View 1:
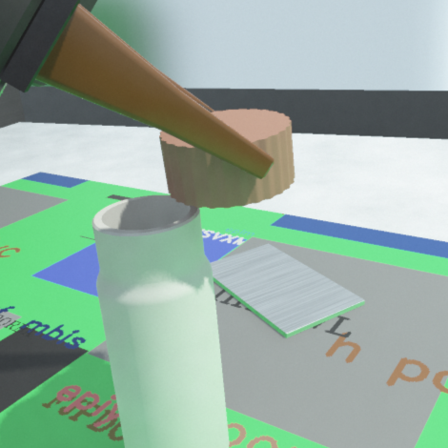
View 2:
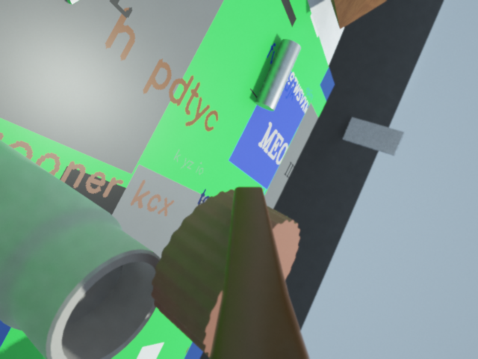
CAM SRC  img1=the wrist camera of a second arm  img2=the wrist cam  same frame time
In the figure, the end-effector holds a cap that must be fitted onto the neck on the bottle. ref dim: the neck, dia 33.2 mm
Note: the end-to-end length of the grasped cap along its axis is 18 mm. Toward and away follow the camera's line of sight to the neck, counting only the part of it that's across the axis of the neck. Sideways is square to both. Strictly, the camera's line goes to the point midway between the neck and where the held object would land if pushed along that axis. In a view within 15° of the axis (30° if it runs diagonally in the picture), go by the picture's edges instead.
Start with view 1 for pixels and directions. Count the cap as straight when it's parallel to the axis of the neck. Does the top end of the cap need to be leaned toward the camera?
No

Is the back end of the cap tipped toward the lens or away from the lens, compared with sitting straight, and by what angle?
Toward the lens, 2°

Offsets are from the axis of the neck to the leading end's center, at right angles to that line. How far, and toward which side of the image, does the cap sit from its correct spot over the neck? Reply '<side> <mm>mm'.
right 27.6mm

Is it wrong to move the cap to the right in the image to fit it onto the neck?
Yes

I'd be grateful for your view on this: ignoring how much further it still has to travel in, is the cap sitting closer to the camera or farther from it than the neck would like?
farther

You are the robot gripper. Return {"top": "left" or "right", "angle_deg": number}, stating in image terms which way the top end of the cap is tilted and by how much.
{"top": "left", "angle_deg": 2}

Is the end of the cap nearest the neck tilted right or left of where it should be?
right

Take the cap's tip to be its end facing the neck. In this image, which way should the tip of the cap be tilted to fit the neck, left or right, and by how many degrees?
Left, 2 degrees
